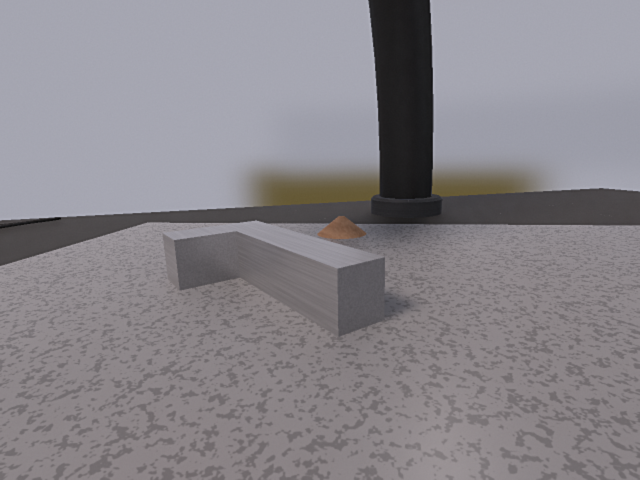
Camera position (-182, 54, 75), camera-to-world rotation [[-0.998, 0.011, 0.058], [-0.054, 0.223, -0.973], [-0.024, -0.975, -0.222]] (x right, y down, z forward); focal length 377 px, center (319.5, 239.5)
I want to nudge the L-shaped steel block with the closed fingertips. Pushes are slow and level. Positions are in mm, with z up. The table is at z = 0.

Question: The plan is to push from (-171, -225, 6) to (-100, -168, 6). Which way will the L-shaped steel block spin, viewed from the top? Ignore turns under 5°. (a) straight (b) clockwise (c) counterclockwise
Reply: c
